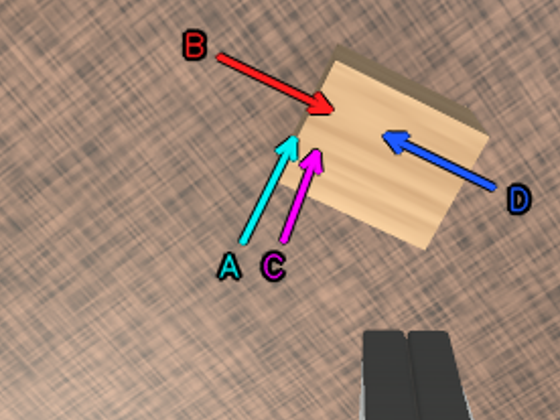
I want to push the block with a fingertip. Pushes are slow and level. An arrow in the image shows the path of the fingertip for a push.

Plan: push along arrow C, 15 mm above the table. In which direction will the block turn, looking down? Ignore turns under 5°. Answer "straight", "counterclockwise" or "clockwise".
clockwise
